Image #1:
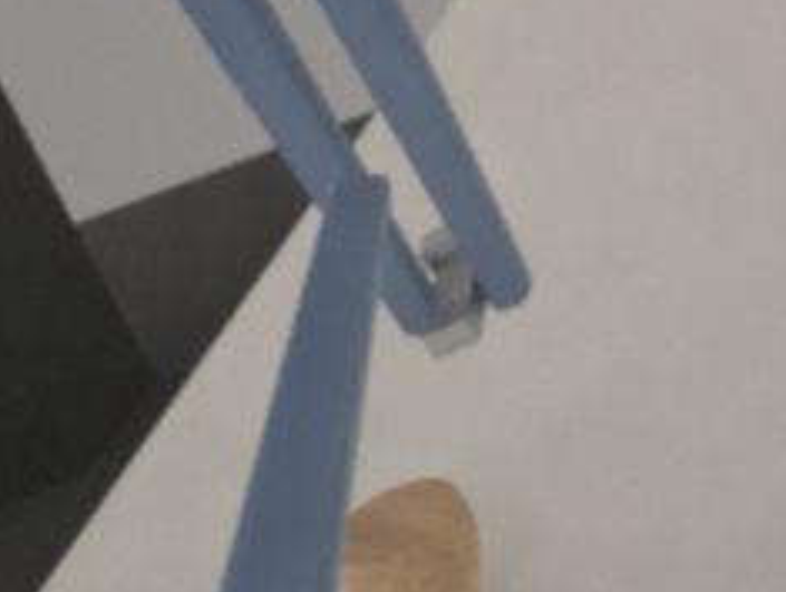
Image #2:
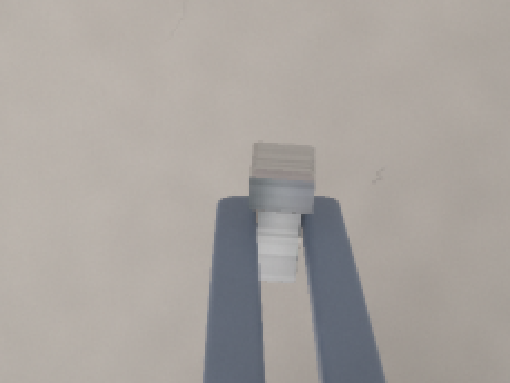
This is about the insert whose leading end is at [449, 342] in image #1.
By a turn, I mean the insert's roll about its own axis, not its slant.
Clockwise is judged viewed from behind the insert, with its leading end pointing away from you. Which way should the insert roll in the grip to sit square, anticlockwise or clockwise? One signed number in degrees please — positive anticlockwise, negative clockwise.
+4.8
